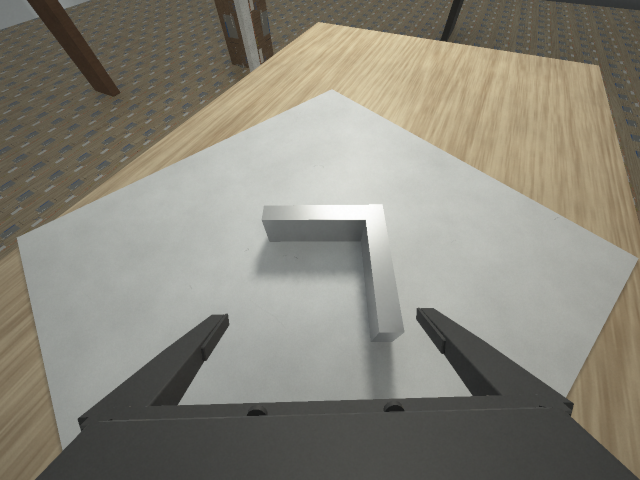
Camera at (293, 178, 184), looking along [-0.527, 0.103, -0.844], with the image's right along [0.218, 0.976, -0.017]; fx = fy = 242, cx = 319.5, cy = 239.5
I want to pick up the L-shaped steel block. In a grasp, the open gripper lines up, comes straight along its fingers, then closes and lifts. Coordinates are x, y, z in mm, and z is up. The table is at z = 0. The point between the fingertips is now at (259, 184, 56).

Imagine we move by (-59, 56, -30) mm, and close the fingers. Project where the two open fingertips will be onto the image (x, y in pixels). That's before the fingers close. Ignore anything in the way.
(313, 237) and (438, 233)

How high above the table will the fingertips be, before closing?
26 mm

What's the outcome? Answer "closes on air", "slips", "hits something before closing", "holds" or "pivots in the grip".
holds
